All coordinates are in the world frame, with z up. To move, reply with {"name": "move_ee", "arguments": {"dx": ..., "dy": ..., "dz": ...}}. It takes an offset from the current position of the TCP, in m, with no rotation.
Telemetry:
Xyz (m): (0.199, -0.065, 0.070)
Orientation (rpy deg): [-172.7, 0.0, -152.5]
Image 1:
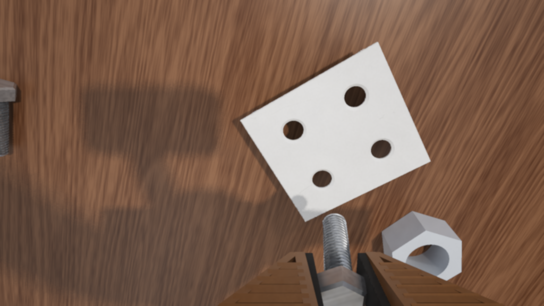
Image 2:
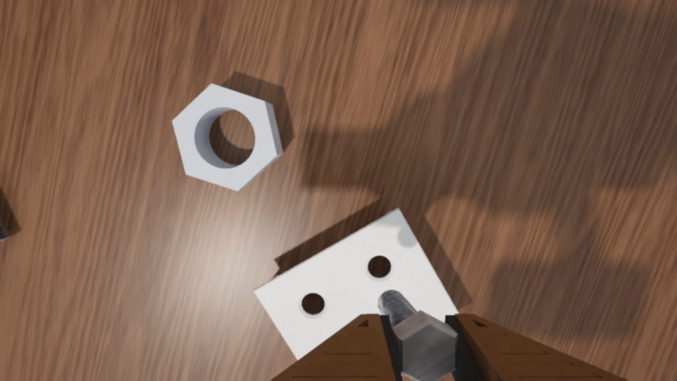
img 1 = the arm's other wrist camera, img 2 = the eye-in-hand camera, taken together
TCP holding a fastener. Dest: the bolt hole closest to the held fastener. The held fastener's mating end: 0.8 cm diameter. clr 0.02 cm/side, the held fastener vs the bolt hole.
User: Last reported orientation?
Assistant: [-172.7, 0.0, -152.5]
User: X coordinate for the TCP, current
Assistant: 0.199
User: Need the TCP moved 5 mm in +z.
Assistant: {"name": "move_ee", "arguments": {"dx": 0.000, "dy": 0.000, "dz": 0.005}}
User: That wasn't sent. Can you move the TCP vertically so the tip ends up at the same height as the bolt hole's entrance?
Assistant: {"name": "move_ee", "arguments": {"dx": 0.000, "dy": 0.000, "dz": -0.031}}
